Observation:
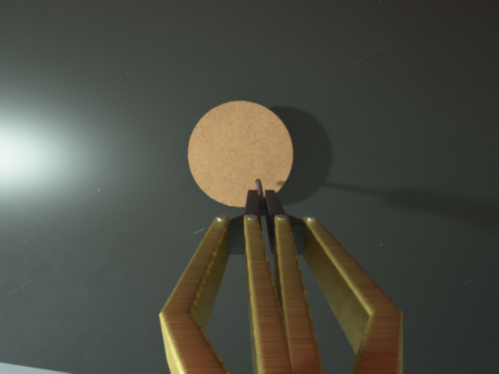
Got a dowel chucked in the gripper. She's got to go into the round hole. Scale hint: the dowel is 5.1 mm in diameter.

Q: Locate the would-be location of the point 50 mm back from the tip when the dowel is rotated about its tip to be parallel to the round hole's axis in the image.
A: (263, 189)
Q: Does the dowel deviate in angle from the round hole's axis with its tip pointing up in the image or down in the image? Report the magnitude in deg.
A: up, 12.2°
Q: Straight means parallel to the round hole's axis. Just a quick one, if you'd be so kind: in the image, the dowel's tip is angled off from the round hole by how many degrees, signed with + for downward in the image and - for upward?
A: -12.2°
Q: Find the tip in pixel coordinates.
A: (258, 183)
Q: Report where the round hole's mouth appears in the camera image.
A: (258, 181)
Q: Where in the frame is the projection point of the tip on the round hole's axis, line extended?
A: (258, 182)
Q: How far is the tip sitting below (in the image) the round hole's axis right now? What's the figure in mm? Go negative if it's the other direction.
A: 0.5
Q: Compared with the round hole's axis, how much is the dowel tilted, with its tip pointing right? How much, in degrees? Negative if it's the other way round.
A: 1.5
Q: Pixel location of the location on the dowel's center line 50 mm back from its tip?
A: (261, 204)
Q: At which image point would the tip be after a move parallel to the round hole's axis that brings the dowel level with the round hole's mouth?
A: (258, 182)
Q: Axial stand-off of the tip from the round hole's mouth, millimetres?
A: Hard to tell when looking along the axis: roughly 0 to 15 mm. A side view would settle it.
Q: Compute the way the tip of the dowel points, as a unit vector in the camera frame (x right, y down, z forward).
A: [0.00, -0.32, 0.95]
